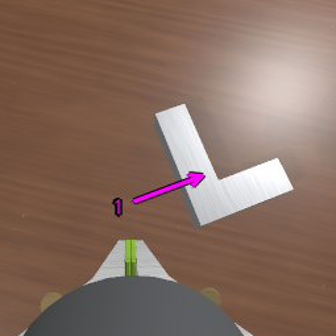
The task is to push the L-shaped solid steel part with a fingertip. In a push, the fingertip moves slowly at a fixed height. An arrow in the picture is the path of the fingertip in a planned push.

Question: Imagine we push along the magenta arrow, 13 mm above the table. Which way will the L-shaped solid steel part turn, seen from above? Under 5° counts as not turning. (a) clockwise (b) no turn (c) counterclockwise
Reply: b
